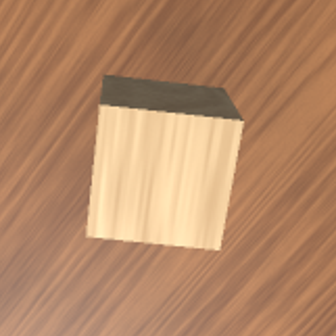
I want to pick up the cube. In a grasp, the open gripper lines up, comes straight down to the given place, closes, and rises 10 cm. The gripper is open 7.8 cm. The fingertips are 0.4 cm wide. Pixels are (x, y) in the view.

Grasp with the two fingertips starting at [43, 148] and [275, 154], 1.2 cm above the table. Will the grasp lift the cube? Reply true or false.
true
